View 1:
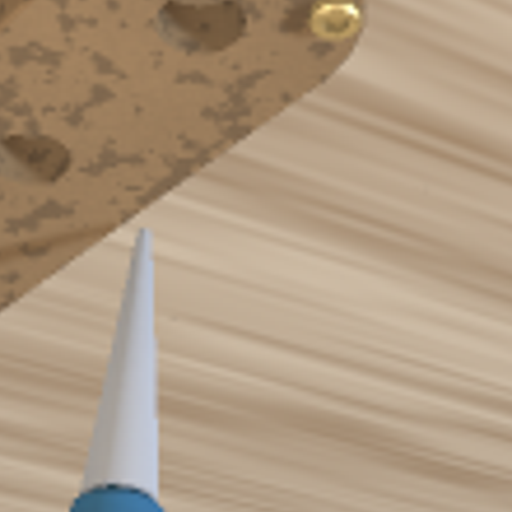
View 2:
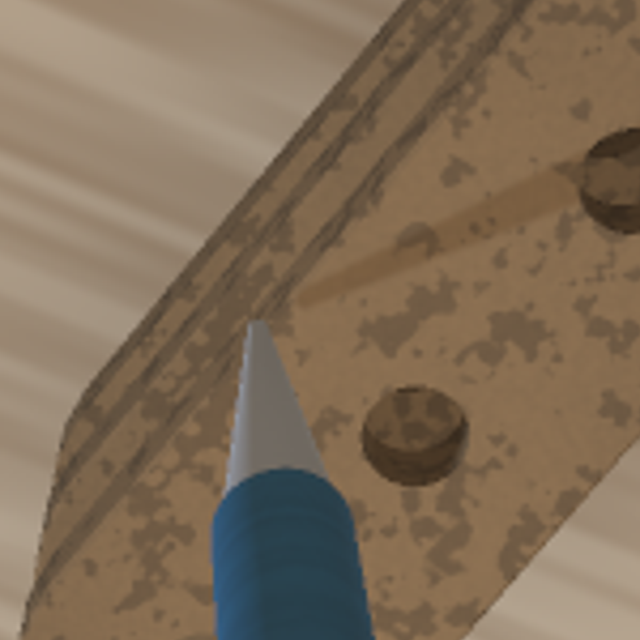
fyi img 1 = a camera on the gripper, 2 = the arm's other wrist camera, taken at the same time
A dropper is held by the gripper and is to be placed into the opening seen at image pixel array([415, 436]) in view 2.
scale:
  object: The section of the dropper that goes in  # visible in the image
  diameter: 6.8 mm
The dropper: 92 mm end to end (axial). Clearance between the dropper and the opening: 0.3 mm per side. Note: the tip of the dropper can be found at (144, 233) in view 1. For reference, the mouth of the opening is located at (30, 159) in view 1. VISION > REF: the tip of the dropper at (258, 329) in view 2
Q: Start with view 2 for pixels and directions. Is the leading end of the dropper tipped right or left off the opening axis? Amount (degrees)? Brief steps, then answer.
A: Leading end at (258, 329)
30 mm back along its center line: (283, 542)
If it were straight, that would be at (248, 543)
The difference has a component of 35.2 px right
At about 18.32 px/mm, that's 35.2 / 18.32 = 1.9 mm
Its rear end leans asin(1.9 / 30) = 4° that way, so its leading end points left
Answer: left, 4 degrees

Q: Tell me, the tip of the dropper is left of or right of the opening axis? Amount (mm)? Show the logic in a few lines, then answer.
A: Leading end at (258, 329), opening at (415, 436)
Gap along the axis ≈ 1.7 mm
Pushed straight in, it lands at (258, 319)
Its miss has a component of 153.4 px left
Scale that way ≈ 14.92 px/mm
Offset = 153.4 / 14.92 = 10.3 mm
Answer: left, 10.3 mm

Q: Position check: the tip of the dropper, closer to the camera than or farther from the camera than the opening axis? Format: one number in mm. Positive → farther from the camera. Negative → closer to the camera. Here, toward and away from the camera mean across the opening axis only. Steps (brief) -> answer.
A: View 2: leading end at (258, 329), opening at (415, 436)
View 1: leading end at (144, 233), opening at (30, 159)
Let g be the gap along the axis, d the offset away from view 2's camera, and s the offset to the right in view 2
s ≈ -10.3 mm
In view 2 it looks -7.9 mm out along the axis: 0.42 g + 0.9 d + 0.06 s = -7.9
In view 1 it looks 6.2 mm out along the axis: 0.78 g - 0.63 d + 0.06 s = 6.2
Solving: g = 1.6 mm, d = -8.8 mm
Answer: -8.8
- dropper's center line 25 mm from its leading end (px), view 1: (122, 468)
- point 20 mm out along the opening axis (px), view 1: (17, 346)
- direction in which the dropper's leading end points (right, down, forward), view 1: [0.09, -0.83, 0.54]
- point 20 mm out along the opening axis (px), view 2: (429, 580)
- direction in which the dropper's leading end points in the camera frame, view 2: [-0.09, -0.23, 0.97]
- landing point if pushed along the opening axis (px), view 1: (144, 219)
